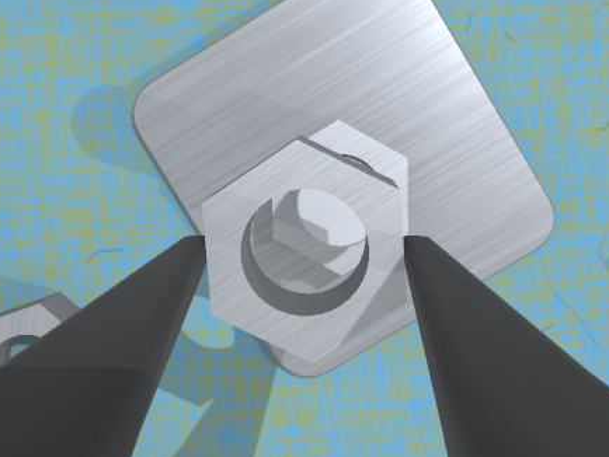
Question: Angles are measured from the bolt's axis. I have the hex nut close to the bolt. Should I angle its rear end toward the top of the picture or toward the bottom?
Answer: Top

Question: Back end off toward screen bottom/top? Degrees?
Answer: Toward screen bottom, 2°

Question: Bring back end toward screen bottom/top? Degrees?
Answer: Toward screen top, 2°

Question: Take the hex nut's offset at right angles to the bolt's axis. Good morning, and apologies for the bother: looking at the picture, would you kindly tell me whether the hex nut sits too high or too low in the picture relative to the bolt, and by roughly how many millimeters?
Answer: Too low, by 3.3 mm

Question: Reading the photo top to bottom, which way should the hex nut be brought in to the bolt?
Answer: Toward the top

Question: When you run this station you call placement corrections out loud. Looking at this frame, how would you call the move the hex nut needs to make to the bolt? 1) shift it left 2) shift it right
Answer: 2

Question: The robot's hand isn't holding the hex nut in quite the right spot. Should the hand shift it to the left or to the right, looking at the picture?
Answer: It should shift it to the right.
